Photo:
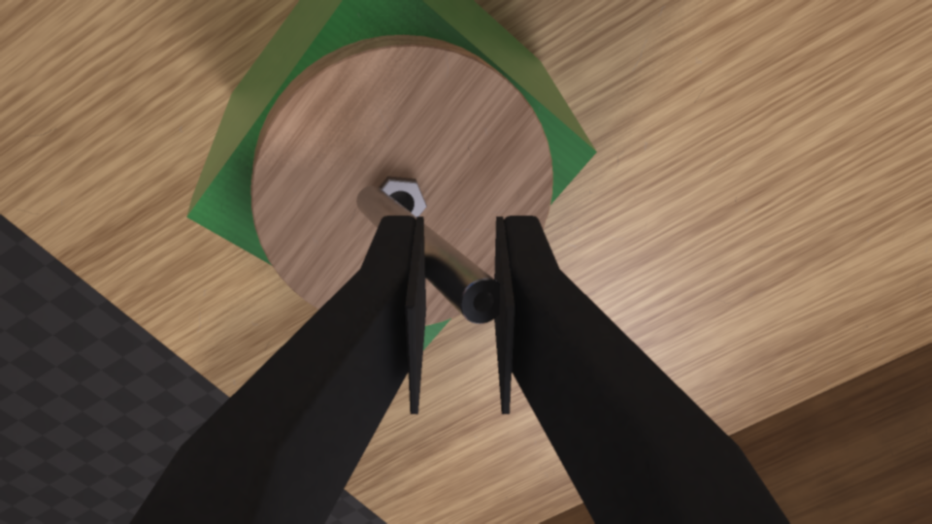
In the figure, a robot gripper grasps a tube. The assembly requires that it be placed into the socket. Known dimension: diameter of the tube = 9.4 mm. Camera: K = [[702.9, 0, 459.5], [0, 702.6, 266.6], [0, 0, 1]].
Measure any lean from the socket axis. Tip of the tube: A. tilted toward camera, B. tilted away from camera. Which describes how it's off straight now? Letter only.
B
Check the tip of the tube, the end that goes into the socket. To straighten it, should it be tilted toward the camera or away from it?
Toward the camera
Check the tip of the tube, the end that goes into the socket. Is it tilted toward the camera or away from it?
Away from it
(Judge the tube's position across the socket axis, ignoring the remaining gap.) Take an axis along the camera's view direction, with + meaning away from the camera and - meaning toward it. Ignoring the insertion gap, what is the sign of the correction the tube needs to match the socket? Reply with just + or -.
+
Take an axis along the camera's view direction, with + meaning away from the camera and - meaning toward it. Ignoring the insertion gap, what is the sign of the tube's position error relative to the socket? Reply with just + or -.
-
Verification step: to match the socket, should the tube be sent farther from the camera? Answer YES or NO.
YES
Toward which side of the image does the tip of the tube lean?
Left
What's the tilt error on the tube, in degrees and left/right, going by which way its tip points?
10° left
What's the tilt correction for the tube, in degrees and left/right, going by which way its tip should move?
10° right
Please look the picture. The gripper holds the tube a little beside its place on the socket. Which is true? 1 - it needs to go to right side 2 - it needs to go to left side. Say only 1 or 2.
1
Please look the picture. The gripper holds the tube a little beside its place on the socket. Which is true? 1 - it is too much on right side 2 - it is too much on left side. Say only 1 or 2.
2
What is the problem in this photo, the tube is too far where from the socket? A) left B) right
A
